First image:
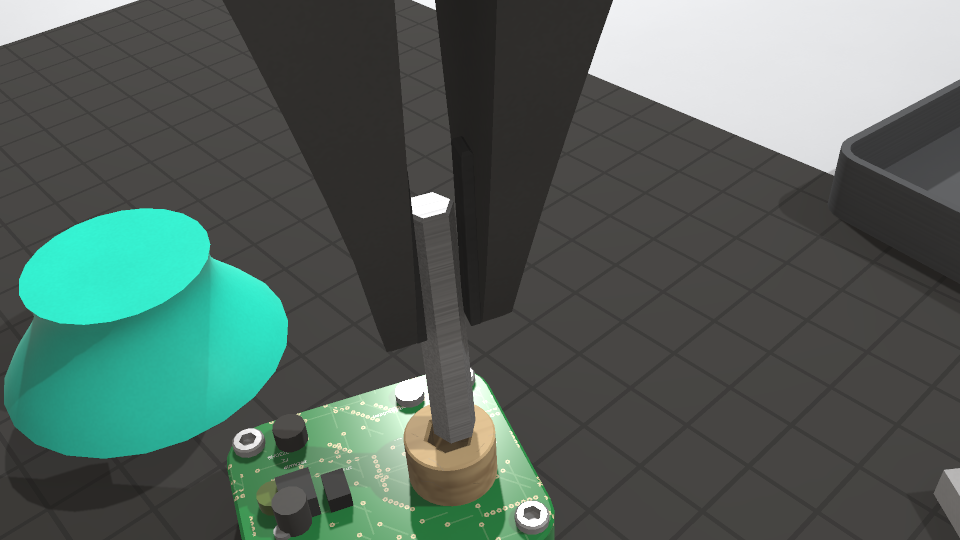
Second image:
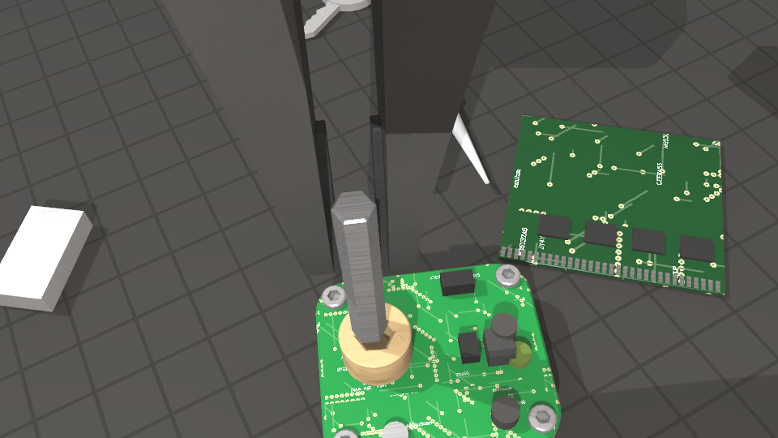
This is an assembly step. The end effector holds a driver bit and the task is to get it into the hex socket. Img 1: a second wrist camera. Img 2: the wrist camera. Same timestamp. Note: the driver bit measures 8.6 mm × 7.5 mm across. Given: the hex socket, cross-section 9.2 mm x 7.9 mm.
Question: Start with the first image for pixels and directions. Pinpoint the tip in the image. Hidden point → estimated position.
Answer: (455, 428)
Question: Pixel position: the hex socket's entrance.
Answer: (449, 432)
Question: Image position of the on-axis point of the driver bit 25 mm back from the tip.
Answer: (443, 333)
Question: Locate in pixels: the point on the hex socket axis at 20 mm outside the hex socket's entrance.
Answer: (441, 360)
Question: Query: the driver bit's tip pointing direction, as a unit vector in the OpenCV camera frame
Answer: [0.07, 0.78, 0.62]
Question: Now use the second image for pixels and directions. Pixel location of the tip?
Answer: (369, 329)
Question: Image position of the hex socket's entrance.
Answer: (374, 332)
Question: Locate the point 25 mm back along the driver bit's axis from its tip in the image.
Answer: (362, 279)
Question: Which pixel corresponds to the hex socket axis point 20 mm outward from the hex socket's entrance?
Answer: (368, 292)
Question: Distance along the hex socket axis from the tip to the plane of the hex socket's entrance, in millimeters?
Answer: 1.2 mm
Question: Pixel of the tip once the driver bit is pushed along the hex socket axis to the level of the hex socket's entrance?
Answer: (369, 331)
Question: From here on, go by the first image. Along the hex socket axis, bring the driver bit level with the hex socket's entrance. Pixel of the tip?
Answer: (455, 432)
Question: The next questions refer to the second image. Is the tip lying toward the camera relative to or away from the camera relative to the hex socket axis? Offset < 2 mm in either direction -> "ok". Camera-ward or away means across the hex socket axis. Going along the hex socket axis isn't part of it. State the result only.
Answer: ok
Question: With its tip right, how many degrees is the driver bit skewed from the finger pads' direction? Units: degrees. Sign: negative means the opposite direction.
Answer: 1
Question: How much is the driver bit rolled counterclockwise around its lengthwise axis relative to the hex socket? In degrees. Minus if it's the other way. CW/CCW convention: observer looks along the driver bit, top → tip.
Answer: 0
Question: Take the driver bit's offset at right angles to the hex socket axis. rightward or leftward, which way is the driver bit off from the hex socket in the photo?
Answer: leftward
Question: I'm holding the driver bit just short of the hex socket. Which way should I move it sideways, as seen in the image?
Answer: Right.
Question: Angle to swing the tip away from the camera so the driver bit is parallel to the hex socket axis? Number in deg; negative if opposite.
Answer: -1
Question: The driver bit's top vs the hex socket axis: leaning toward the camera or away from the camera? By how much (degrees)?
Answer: 1 degree toward
